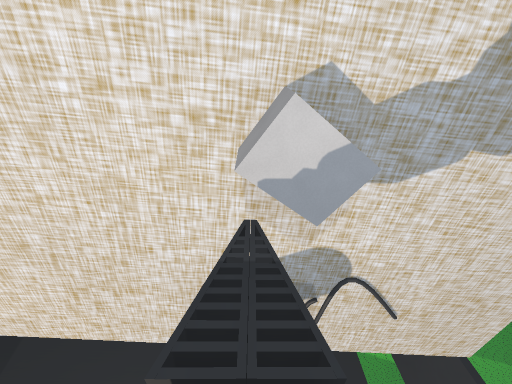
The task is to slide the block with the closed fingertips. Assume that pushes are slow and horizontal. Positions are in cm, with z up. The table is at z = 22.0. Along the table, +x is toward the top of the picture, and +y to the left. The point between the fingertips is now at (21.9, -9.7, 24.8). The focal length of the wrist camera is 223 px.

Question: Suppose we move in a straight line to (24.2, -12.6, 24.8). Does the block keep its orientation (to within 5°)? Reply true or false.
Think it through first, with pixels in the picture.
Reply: The push goes from (250, 226) to (305, 191).
In the picture, it goes mostly right.
The center of mass is at (301, 157). Projected to the push's height, it's at (305, 165).
The push's line passes below the center of mass.
Pushing right, below the center of mass, turns it counterclockwise.
Answer: false
